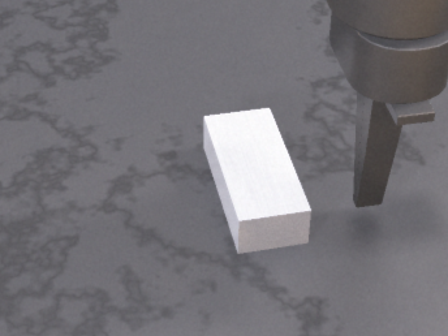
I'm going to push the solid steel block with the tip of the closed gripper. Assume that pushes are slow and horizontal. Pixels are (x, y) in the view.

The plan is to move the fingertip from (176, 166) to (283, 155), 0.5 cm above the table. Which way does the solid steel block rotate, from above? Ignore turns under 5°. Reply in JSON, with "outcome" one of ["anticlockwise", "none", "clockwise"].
{"outcome": "clockwise"}
